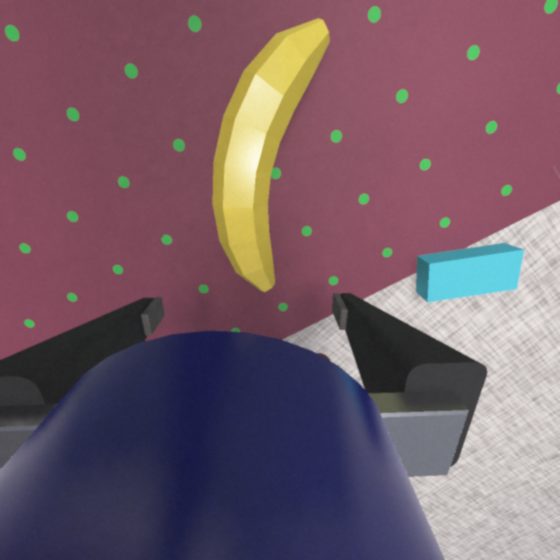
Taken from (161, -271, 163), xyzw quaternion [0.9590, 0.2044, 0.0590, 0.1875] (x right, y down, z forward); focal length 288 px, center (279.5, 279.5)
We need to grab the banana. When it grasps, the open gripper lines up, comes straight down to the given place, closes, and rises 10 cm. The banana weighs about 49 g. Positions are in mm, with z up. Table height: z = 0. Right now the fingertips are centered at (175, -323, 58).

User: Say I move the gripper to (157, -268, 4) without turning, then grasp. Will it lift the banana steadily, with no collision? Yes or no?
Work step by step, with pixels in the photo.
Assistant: Open fingertips: (194, 151) and (329, 150)
Their height above the table: 4 mm
Way in: clear.
The fingers overlap it by 20 mm from their tips.
Width at the pads: 32 mm
Once gripped, the pads press on it about 15° from head-on.
Weight: about 49 g
Center of mass: (254, 170), 10 mm horizontally from the middle of where it's gripped
The pads can hold that.
Answer: Yes
